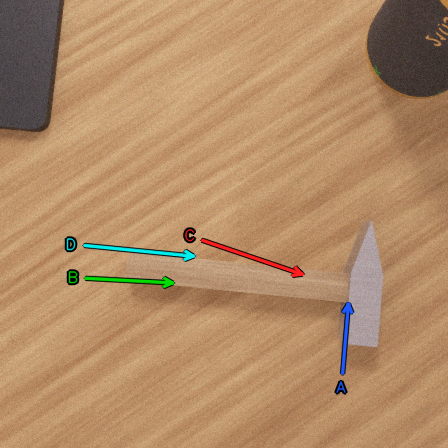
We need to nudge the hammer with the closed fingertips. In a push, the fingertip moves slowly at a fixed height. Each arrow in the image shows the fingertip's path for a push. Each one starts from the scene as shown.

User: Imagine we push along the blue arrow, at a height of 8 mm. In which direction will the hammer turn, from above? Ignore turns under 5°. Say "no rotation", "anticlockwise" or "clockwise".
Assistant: no rotation

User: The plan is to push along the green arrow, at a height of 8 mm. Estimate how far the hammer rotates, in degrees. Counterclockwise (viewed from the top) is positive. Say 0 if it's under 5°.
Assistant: 0

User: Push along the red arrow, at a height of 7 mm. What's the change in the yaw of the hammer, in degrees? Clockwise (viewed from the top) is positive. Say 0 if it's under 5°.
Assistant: -17
